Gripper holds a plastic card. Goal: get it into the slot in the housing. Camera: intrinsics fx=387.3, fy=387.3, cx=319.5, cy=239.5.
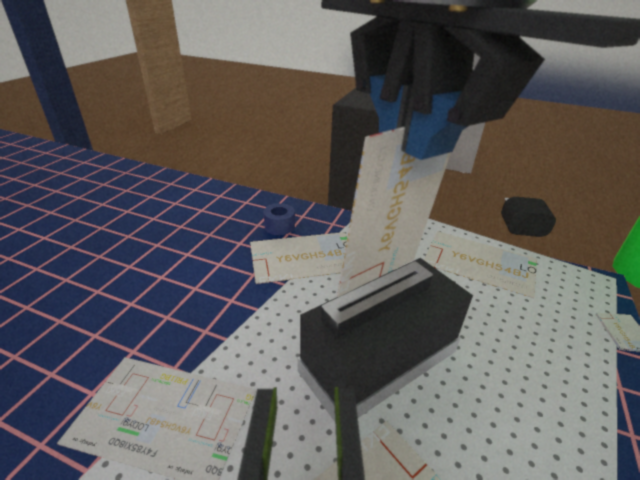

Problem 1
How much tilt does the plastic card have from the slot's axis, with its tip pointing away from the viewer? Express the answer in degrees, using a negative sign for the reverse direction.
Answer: 4.2
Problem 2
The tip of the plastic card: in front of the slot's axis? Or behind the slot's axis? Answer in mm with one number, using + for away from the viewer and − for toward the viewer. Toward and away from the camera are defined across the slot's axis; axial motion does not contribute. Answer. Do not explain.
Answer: 2
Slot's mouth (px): (380, 289)
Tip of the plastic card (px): (377, 276)
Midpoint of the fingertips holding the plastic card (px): (415, 146)
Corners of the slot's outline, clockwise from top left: (337, 308), (415, 270), (418, 272), (340, 311)
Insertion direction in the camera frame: [-0.03, 0.81, 0.59]
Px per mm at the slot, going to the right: 1.9
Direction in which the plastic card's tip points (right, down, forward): [-0.09, 0.75, 0.65]
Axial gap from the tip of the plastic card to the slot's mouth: 6 mm
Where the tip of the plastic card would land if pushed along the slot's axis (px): (376, 285)
